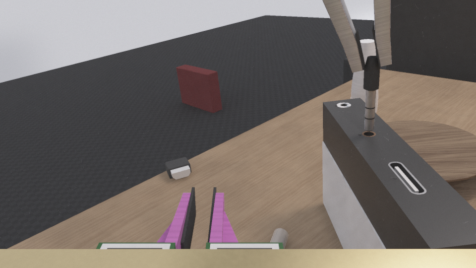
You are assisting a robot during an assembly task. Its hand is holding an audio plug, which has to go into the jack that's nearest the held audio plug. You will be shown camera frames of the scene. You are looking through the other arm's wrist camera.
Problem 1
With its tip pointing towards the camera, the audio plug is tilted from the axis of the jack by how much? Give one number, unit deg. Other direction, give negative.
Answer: 0.2

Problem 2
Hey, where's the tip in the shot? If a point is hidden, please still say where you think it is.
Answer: (369, 130)

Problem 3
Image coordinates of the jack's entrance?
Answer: (368, 133)

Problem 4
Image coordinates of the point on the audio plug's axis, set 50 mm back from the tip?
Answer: (372, 57)

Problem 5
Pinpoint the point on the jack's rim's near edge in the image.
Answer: (368, 136)

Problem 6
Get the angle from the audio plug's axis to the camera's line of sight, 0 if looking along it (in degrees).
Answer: 64.9°

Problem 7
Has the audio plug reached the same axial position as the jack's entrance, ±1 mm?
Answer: no

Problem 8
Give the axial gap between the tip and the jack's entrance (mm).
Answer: 3 mm

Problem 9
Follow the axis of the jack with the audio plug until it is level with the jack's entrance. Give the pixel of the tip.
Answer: (368, 133)

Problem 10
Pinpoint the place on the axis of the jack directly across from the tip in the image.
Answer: (369, 130)

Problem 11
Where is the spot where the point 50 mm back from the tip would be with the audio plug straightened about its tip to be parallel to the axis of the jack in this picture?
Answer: (372, 57)
